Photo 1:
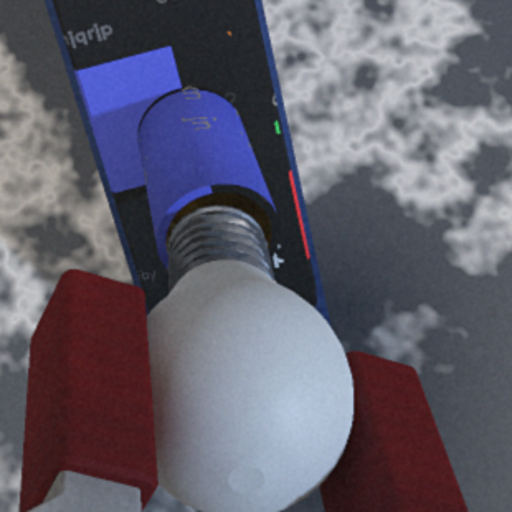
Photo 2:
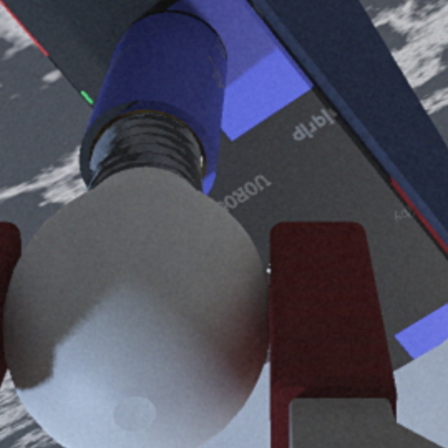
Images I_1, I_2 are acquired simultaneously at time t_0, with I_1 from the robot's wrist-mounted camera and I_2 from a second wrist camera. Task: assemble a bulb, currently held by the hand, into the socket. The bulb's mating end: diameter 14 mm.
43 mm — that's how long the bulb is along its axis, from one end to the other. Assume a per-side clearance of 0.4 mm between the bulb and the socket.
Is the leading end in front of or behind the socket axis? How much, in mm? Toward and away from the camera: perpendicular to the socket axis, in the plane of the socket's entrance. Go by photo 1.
Behind, 1 mm
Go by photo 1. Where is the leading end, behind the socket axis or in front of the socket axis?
Behind
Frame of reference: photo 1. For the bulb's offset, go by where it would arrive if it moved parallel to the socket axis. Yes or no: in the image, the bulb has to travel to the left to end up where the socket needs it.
No
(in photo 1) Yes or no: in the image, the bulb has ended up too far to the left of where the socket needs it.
Yes
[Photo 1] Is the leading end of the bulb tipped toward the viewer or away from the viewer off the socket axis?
Away
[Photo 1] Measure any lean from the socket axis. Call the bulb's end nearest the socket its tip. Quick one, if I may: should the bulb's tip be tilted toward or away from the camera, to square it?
Toward
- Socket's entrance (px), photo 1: (218, 237)
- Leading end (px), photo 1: (216, 245)
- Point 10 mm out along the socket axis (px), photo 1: (231, 281)
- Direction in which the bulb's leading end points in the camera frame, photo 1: [0.01, -0.40, 0.92]
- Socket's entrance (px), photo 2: (147, 162)
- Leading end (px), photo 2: (147, 159)
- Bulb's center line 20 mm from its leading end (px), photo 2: (142, 254)
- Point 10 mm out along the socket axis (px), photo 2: (137, 206)
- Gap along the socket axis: 1 mm
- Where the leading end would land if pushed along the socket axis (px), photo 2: (148, 156)
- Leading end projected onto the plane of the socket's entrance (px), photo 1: (215, 242)
